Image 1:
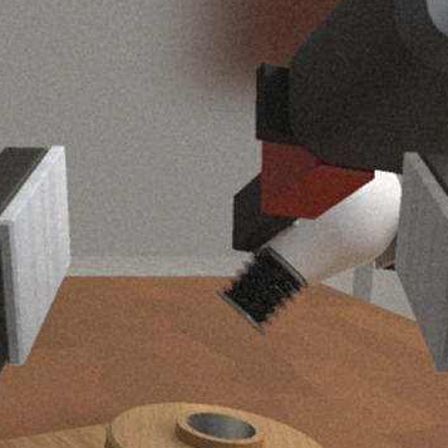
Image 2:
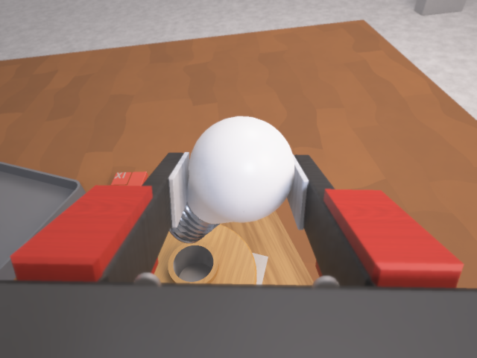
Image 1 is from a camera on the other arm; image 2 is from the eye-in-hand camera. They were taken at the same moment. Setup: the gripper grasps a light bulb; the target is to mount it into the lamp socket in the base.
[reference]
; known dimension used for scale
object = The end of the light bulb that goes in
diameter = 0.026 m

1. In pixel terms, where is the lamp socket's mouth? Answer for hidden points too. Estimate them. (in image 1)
(221, 425)

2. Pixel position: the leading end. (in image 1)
(238, 313)

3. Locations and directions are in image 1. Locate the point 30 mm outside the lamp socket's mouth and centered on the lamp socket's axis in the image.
(234, 350)

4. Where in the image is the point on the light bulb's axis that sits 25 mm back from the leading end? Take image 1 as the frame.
(283, 265)

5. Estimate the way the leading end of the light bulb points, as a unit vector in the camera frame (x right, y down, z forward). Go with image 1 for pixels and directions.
[-0.68, 0.73, -0.08]

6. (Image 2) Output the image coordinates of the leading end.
(185, 224)

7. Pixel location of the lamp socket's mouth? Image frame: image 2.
(193, 262)

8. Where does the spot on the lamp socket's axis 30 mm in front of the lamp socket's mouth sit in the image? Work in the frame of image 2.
(188, 238)

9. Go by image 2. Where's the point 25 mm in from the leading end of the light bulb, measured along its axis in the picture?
(207, 202)

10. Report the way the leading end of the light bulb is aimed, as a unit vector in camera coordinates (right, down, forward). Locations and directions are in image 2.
[-0.58, 0.54, 0.61]

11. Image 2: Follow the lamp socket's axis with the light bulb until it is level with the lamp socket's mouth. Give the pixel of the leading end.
(192, 261)

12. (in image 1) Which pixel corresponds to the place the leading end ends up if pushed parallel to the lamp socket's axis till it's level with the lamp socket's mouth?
(218, 425)

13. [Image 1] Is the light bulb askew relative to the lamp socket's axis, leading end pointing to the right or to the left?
Left

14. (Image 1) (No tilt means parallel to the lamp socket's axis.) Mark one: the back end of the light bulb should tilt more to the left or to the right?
left

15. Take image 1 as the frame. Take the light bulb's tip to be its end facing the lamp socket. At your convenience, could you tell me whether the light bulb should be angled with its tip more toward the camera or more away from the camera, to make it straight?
Away

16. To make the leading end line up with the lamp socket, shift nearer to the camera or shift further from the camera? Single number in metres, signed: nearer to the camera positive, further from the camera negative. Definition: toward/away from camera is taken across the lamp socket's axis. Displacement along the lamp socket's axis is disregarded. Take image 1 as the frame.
0.0004

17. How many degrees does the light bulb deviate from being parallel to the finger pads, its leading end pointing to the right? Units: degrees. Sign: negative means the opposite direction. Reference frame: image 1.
-35

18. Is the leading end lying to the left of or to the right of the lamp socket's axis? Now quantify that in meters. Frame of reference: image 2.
0.0005 m left
